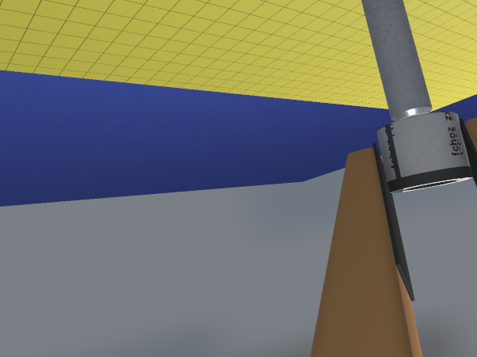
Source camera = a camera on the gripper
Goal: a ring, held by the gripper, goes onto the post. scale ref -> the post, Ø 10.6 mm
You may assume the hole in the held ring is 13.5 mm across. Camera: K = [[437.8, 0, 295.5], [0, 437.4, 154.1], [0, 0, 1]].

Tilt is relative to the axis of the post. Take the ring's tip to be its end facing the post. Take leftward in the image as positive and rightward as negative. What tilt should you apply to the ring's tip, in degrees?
2°
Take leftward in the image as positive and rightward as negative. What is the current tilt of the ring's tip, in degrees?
-2°
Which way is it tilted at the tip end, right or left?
right
